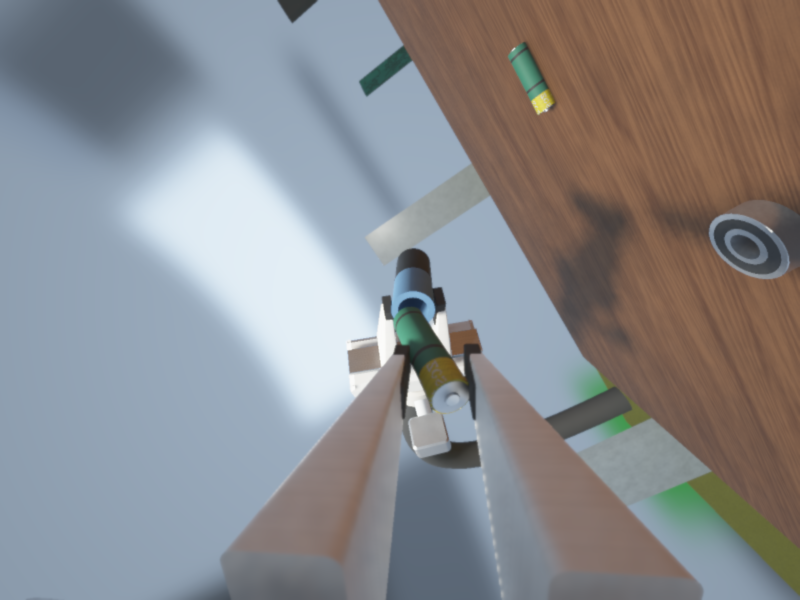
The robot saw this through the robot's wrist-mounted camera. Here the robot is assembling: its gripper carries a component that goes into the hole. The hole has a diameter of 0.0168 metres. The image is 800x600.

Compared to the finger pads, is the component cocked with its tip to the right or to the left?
left

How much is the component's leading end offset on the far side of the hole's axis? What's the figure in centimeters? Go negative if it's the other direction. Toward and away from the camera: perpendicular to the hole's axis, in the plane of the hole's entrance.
-1.34

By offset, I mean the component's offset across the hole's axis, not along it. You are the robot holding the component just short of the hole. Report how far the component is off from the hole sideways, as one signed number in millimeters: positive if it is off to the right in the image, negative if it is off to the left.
-2.2 mm

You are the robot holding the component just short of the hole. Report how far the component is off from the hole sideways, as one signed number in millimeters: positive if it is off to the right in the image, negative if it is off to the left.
-2.2 mm

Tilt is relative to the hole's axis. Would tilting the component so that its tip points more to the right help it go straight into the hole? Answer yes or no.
yes

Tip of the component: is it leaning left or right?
Left.

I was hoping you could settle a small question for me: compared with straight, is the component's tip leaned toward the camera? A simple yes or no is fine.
No

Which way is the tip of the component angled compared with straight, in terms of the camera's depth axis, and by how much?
Away from the camera, 4°

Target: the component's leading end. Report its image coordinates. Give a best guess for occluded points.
[408, 320]

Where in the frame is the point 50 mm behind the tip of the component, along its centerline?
[451, 397]

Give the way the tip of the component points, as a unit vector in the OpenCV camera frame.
[-0.25, -0.43, 0.87]

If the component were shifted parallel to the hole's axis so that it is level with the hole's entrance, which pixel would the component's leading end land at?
[409, 288]

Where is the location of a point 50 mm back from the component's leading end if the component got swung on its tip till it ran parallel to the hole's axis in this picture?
[405, 409]
